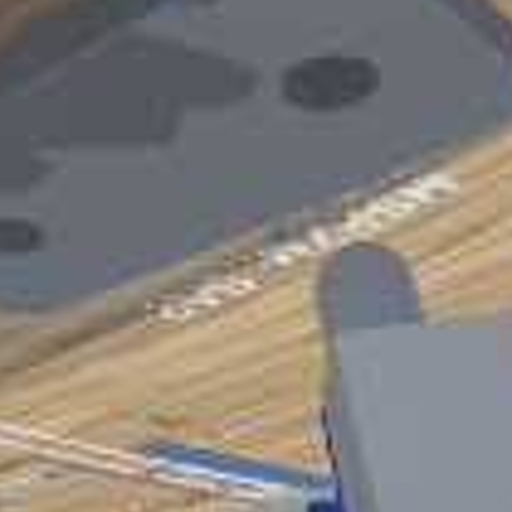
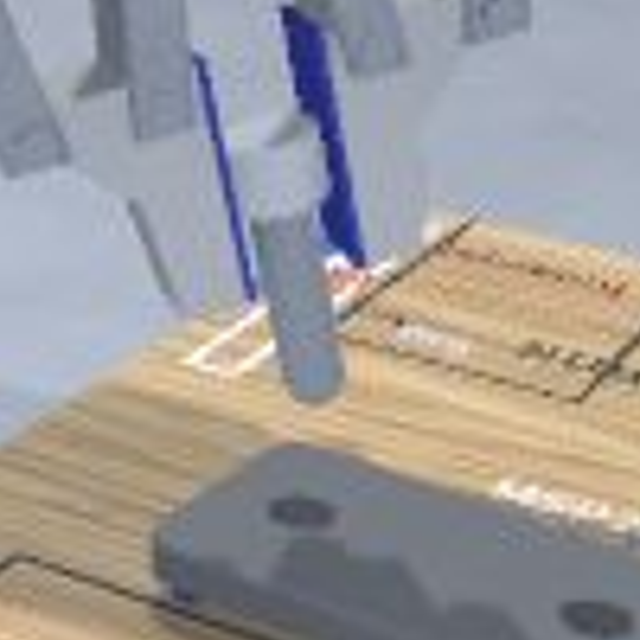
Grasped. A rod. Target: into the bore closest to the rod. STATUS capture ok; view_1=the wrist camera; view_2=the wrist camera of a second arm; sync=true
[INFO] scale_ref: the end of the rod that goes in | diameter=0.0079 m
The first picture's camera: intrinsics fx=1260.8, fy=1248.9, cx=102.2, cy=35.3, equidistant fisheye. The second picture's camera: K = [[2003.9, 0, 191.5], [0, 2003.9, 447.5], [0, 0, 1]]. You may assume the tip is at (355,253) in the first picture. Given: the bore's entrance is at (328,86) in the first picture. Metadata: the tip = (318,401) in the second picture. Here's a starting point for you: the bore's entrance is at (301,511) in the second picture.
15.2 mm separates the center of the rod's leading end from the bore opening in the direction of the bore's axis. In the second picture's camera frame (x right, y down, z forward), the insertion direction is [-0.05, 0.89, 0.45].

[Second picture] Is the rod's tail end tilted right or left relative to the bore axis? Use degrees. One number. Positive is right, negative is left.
-15
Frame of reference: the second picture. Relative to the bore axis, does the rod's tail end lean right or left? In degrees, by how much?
left, 15°
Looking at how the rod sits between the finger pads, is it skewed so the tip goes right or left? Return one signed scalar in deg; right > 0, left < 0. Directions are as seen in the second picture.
0
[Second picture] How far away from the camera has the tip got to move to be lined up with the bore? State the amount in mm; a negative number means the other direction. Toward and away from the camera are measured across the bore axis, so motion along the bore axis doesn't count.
-1.1
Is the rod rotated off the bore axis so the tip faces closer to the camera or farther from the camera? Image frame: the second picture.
farther
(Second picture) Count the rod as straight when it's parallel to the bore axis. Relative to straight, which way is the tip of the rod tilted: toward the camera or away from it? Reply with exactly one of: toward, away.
away
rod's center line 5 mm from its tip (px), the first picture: (368,302)
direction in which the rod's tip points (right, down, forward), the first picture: [-0.06, -0.64, 0.76]
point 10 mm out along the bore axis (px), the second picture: (307,441)
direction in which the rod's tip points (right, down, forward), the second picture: [0.21, 0.87, 0.45]
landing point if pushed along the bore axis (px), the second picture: (309,507)
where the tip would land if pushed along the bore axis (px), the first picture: (334,94)
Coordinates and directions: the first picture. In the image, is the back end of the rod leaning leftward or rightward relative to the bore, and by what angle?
Rightward, 6°
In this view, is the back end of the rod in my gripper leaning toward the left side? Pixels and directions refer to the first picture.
No
